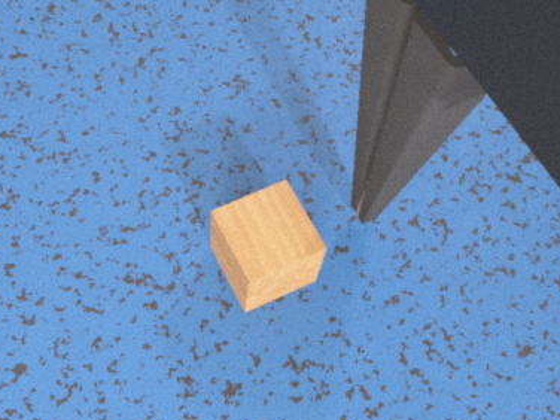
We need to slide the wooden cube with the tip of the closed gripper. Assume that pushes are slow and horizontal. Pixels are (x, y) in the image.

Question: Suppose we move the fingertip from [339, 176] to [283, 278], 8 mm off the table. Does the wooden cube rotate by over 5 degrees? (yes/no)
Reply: yes
